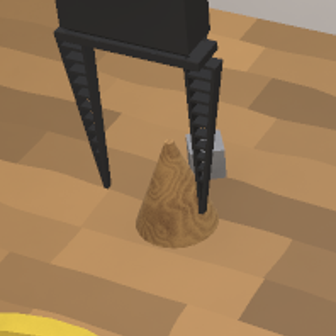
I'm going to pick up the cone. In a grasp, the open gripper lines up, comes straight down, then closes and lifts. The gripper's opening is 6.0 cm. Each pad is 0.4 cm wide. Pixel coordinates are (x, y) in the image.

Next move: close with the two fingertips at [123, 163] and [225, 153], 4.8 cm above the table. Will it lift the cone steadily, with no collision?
Yes.
